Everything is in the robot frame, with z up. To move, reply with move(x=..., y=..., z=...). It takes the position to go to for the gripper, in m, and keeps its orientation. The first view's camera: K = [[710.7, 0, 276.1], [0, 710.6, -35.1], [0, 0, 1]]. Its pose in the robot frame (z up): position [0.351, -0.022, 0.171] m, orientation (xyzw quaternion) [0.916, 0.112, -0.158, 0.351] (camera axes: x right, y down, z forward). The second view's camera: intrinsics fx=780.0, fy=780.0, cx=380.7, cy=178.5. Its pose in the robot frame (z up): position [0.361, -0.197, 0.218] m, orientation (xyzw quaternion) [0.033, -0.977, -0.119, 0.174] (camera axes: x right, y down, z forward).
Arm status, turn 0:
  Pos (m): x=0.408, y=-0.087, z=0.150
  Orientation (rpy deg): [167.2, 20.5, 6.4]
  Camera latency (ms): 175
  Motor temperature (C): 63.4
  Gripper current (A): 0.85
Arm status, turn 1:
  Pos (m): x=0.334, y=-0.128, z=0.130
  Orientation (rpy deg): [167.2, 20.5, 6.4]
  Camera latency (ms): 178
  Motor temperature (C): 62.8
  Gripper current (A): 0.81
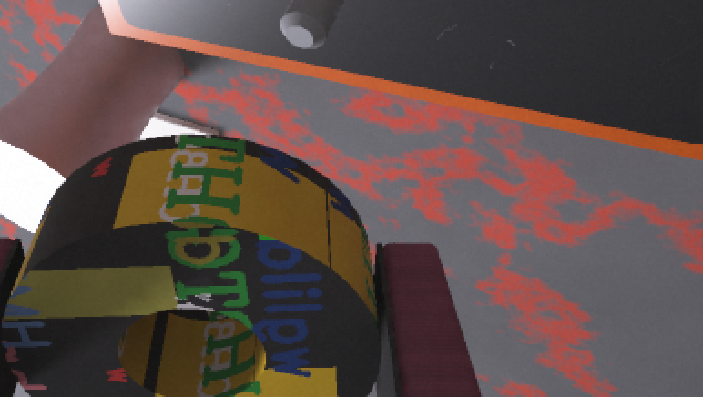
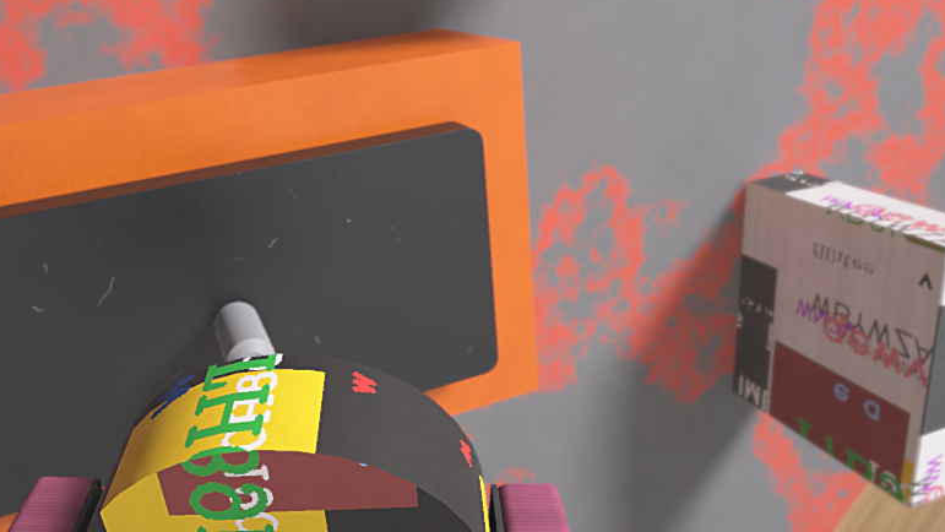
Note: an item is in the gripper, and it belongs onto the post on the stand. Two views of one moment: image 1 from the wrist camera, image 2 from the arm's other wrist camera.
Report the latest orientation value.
[167.2, 20.5, 6.4]

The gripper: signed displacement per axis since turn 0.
x=-0.074, y=-0.041, z=-0.020

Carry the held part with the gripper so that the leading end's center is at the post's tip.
move(x=0.332, y=-0.124, z=0.084)
